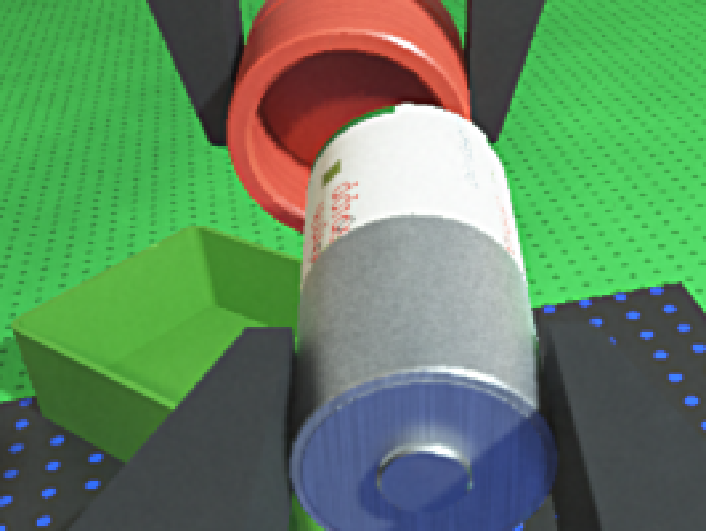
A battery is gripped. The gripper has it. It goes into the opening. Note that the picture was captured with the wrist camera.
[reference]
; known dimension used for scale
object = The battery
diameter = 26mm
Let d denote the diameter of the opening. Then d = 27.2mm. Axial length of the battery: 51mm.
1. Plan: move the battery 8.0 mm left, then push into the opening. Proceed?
Yes. It's already straight, so go ahead.

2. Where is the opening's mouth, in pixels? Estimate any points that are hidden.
(349, 145)

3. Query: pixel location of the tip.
(406, 194)

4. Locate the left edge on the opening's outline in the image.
(251, 140)

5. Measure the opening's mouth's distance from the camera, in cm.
15.4 cm

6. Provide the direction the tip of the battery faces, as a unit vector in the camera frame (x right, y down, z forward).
[-0.03, -0.64, 0.76]

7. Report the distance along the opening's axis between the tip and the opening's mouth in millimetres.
11.9 mm

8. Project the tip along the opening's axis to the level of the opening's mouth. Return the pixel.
(406, 146)

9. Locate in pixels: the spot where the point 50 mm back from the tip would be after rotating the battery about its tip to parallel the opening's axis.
(406, 480)

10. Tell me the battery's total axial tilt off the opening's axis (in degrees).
2 degrees
